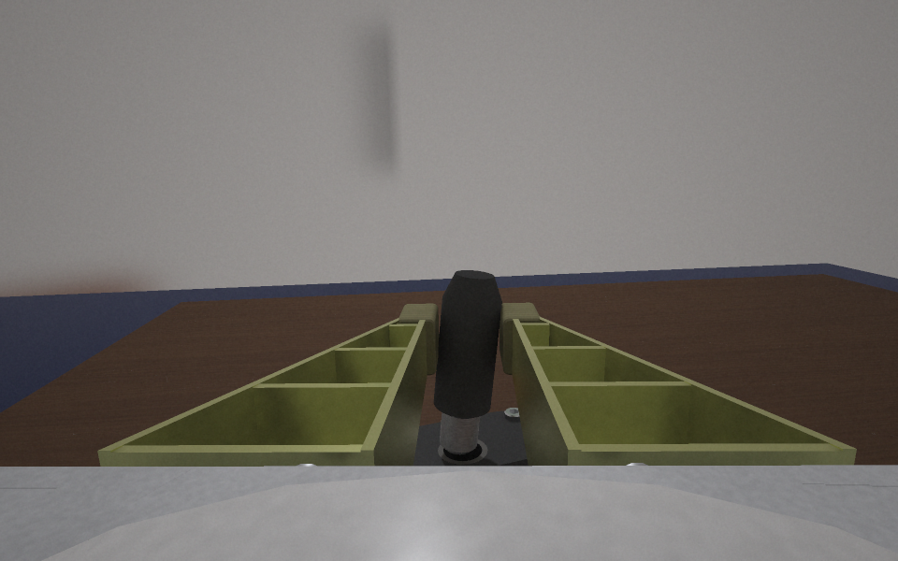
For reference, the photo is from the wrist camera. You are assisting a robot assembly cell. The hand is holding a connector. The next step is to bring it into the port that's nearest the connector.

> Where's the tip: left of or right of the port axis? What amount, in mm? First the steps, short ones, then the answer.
Tip at (457, 447), port at (462, 449)
Gap along the axis ≈ 1.8 mm
Pushed straight in, it lands at (458, 452)
Its miss has a component of 4.8 px left
Scale that way ≈ 3.34 px/mm
Offset = 4.8 / 3.34 = 1.4 mm
So: left, 1.4 mm
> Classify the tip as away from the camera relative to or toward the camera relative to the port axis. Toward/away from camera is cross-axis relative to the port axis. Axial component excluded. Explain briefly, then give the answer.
Tip at (457, 447), port at (462, 449)
Gap along the axis ≈ 1.8 mm
Pushed straight in, it lands at (458, 452)
Its miss has a component of 2.4 px toward the camera
Scale that way ≈ 1.88 px/mm
Offset = 2.4 / 1.88 = 1.3 mm
So: toward
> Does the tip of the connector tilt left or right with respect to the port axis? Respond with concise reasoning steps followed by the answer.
Tip at (457, 447)
50 mm back along its center line: (473, 283)
If it were straight, that would be at (455, 283)
The difference has a component of 18.6 px right
At about 3.64 px/mm, that's 18.6 / 3.64 = 5.1 mm
Its top leans asin(5.1 / 50) = 6° that way, so its tip points left
So: left
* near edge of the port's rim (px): (463, 461)
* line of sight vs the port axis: 58°
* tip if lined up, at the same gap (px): (462, 444)
